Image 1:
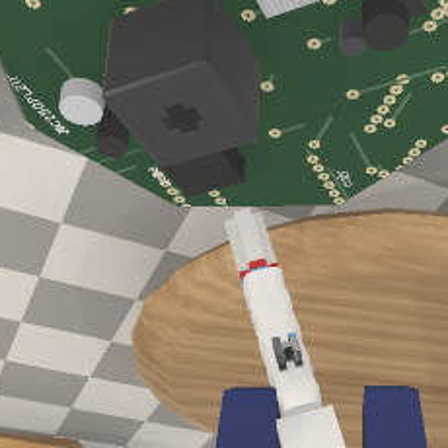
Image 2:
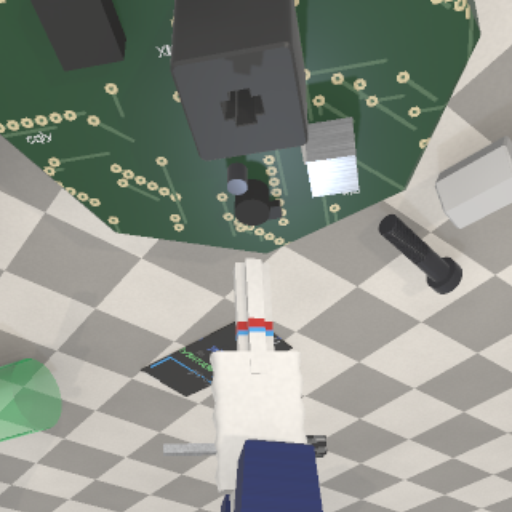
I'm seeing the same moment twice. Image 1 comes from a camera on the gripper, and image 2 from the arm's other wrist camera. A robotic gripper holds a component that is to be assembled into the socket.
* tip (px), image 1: (243, 221)
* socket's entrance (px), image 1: (182, 119)
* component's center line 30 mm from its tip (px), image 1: (302, 419)
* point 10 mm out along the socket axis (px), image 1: (178, 177)
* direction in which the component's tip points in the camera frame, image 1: [-0.27, -0.83, 0.49]
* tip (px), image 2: (250, 266)
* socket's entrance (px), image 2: (242, 108)
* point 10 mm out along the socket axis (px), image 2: (242, 161)
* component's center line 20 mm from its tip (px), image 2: (258, 406)
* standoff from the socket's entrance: 19 mm
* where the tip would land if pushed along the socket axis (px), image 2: (250, 164)
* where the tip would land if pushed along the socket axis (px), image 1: (247, 104)

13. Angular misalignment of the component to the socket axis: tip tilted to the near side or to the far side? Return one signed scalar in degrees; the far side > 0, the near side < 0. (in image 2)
-15

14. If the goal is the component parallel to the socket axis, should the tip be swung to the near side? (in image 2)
no

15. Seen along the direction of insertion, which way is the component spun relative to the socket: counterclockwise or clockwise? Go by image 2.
It's spun clockwise.

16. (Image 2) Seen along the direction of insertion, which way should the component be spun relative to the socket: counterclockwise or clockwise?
It should be spun counterclockwise.

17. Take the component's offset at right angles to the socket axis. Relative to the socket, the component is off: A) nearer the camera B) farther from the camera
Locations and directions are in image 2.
B

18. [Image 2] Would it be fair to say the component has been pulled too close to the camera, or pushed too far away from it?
pushed

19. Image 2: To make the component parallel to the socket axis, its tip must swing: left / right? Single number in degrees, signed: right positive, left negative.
3

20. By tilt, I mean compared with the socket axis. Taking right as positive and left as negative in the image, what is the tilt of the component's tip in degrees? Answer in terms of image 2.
-3°
